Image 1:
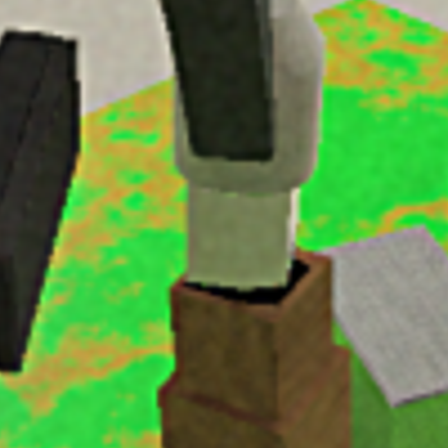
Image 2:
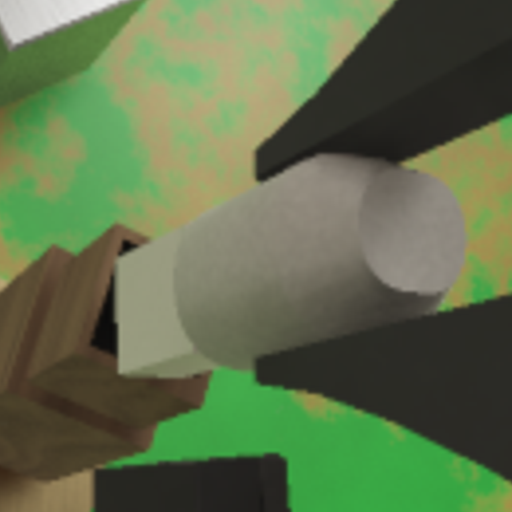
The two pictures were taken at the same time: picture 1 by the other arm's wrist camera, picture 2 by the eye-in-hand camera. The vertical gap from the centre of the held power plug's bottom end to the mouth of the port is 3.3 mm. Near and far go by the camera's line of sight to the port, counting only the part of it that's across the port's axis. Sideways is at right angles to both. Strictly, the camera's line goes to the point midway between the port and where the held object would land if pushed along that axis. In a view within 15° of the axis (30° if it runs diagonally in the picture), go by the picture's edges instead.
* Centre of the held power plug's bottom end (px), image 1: [243, 258]
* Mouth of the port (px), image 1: [251, 272]
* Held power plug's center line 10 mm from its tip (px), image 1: [244, 196]
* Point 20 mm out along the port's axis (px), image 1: [244, 142]
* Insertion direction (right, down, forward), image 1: [0.01, 0.82, 0.57]
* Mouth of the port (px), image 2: [159, 315]
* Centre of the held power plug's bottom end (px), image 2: [168, 321]
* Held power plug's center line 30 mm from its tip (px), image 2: [347, 255]
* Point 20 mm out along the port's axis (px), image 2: [250, 264]
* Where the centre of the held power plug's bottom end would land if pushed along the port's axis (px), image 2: [154, 328]
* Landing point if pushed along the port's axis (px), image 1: [244, 279]
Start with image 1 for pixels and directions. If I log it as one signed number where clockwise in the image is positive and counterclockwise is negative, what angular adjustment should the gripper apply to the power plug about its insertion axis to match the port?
20.3°
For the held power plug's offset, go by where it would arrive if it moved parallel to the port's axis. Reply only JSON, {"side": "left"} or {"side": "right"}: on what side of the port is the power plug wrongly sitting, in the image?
{"side": "left"}
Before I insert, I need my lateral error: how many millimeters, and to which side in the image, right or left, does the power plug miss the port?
0.9 mm, left
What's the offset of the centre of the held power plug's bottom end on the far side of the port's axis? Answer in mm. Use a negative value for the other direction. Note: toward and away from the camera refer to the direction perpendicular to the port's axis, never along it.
-1.4
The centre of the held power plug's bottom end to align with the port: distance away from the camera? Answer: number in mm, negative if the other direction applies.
1.4
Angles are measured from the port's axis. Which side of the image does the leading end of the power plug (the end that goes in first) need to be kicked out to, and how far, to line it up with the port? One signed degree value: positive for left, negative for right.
-3.5°
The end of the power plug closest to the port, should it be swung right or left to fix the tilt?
It should be swung right.
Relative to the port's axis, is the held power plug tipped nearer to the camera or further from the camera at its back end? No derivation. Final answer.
Nearer
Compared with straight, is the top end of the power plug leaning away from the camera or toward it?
Toward
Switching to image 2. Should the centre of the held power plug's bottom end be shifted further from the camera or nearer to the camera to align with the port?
Further
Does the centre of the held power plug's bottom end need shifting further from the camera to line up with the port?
Yes
